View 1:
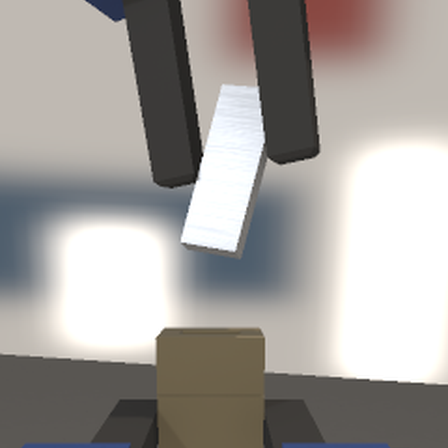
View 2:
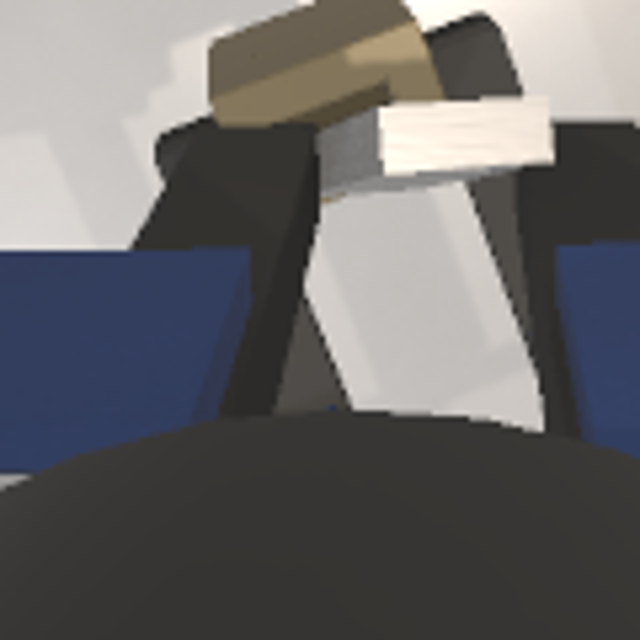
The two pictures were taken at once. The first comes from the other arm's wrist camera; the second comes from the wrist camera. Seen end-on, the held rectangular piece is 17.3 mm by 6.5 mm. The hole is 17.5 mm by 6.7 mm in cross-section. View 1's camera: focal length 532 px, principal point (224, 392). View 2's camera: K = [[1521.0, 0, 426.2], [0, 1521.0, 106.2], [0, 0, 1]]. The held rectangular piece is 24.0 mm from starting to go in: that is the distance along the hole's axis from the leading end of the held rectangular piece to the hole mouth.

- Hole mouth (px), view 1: (211, 332)
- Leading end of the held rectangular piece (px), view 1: (210, 250)
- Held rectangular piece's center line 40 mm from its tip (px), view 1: (245, 120)
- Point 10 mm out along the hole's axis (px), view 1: (210, 298)
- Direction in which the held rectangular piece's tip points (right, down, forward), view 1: [-0.26, 0.97, -0.01]
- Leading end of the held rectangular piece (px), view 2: (352, 168)
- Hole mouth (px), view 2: (338, 125)
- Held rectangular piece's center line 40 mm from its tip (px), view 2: (443, 141)
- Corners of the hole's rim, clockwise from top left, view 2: (272, 126), (387, 81), (404, 124), (289, 168)
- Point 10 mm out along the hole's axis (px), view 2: (343, 142)
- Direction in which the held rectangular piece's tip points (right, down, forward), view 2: [-0.28, 0.11, 0.95]
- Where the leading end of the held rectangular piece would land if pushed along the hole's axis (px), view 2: (338, 124)
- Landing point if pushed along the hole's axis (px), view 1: (211, 331)

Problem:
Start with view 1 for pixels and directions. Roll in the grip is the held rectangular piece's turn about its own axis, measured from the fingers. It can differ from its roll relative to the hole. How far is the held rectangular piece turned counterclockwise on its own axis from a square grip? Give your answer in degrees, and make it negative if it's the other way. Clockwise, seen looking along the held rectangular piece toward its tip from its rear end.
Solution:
4

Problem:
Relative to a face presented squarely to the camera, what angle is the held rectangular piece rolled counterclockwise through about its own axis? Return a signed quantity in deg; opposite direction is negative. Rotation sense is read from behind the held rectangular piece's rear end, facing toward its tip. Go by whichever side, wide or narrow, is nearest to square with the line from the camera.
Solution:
-22

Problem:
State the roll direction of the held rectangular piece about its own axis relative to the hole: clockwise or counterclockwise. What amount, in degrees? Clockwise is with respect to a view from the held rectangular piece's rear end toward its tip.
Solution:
Clockwise, 19°

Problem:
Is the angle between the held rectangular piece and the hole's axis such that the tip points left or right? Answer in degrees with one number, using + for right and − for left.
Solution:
-15

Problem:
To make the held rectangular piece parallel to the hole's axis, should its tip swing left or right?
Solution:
Right

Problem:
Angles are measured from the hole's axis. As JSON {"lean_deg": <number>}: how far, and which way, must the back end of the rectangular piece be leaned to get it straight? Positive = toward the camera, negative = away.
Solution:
{"lean_deg": 14}

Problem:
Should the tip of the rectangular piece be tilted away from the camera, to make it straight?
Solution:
Yes

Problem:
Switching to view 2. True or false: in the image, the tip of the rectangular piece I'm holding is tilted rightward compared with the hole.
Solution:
False

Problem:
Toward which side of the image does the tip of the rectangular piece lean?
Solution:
Left
